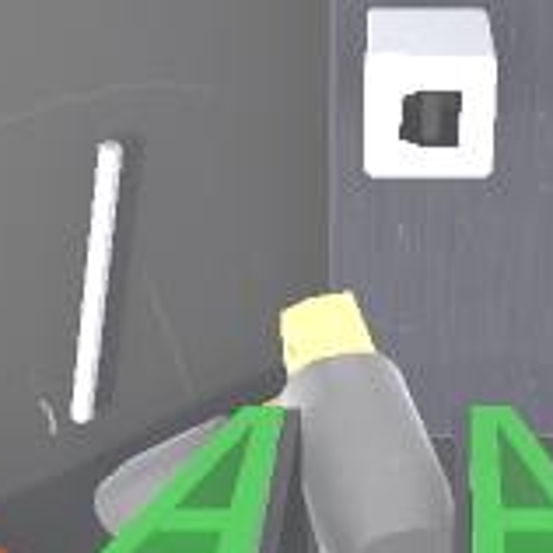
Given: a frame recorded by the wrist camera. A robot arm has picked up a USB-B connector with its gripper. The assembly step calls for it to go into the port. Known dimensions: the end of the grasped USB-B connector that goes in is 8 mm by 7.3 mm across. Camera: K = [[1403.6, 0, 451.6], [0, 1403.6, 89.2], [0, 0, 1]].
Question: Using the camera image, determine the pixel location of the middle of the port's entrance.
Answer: (430, 118)

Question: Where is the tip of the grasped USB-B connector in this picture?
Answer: (317, 328)

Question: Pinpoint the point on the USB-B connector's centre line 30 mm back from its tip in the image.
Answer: (385, 519)

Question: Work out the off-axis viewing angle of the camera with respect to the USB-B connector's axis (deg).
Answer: 35°

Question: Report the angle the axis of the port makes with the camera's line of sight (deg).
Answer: 25°

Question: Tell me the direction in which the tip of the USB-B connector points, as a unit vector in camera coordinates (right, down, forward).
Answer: [-0.28, -0.39, 0.88]

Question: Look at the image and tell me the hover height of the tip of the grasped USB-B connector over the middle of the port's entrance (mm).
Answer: 38.3 mm

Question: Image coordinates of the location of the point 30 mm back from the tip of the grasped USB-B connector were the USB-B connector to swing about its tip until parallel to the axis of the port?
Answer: (302, 530)

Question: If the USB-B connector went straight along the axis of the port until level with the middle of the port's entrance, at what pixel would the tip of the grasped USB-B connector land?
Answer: (328, 160)

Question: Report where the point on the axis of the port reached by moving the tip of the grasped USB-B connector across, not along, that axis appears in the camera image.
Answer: (443, 278)

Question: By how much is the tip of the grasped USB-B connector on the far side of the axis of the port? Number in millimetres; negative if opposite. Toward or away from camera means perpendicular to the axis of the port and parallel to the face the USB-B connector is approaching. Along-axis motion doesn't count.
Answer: 5.9

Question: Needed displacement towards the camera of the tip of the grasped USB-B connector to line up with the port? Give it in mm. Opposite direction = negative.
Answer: 5.9

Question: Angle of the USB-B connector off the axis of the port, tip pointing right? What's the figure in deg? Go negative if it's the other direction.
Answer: -13

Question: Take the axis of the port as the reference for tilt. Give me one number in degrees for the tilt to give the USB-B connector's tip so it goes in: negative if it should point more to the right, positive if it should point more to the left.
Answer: -13°

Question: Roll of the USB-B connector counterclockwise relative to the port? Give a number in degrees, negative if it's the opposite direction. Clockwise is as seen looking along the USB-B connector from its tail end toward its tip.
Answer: 2
